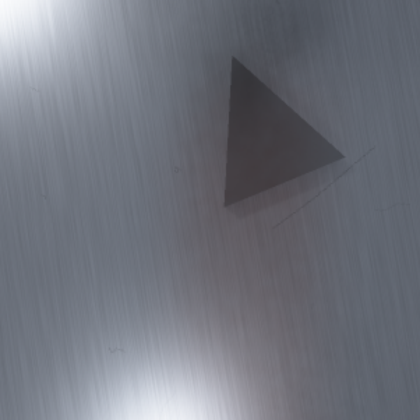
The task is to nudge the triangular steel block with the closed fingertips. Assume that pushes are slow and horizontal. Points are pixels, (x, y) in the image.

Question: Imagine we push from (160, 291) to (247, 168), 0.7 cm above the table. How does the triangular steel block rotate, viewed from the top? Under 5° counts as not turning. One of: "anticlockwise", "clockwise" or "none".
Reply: none
